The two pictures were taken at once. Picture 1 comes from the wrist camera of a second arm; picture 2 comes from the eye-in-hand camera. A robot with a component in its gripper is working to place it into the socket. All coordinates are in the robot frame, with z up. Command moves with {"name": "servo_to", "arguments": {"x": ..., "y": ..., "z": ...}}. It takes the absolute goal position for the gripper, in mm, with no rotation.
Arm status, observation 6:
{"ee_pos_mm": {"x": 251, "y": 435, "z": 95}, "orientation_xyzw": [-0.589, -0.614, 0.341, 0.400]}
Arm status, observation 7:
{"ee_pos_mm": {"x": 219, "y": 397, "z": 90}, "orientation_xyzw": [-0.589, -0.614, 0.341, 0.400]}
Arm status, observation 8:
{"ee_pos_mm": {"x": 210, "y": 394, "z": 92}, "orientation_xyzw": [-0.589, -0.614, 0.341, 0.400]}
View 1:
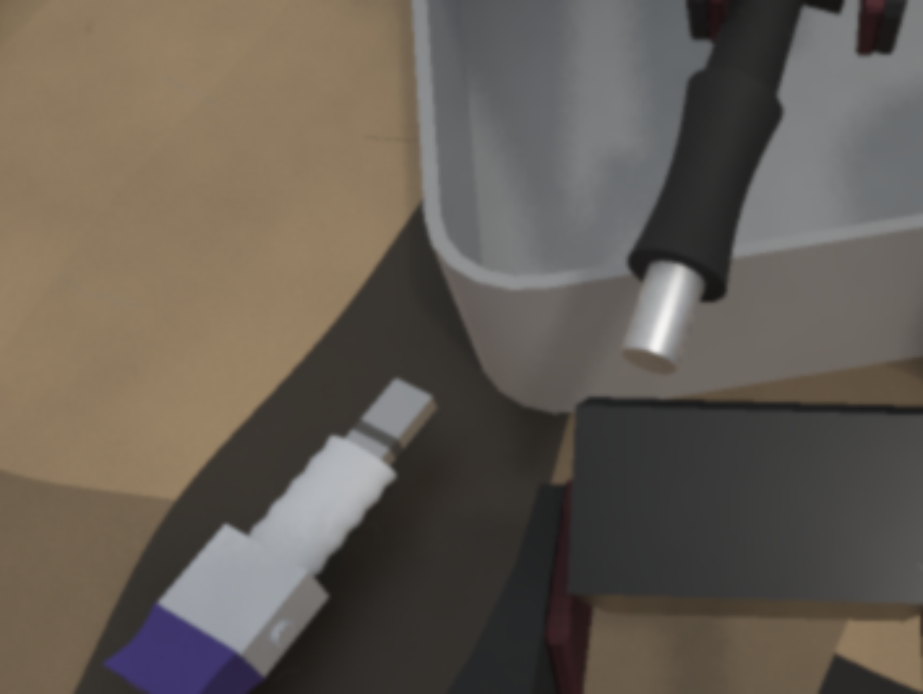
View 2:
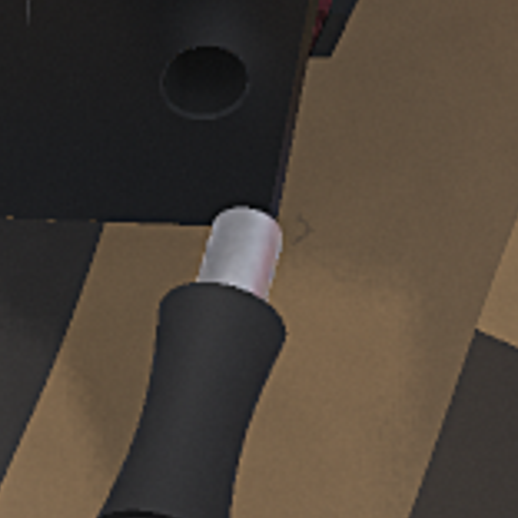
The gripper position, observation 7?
{"x": 219, "y": 397, "z": 90}
